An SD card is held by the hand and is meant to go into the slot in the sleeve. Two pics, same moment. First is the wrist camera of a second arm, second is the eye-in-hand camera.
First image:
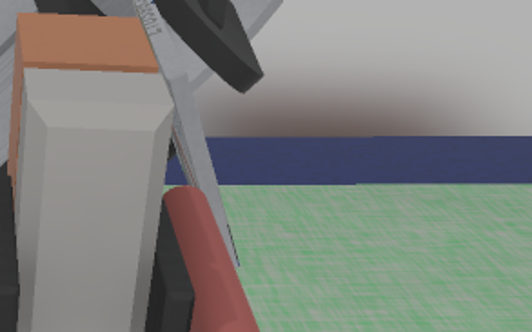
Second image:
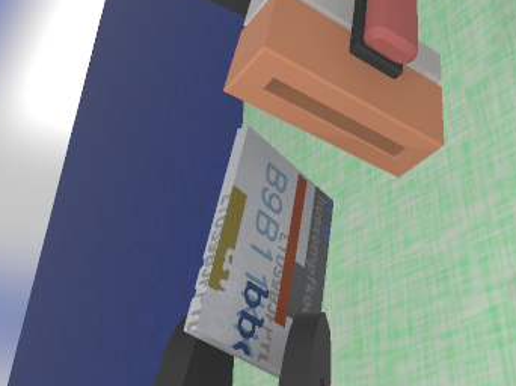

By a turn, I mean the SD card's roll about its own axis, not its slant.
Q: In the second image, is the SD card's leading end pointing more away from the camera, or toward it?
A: Away

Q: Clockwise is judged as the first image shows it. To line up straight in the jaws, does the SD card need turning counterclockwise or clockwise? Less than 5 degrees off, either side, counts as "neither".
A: Counterclockwise

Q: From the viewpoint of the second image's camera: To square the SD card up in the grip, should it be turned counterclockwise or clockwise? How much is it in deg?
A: Clockwise, 28 degrees

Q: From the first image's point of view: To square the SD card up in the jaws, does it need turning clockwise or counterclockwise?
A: Counterclockwise

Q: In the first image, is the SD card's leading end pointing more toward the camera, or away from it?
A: Toward
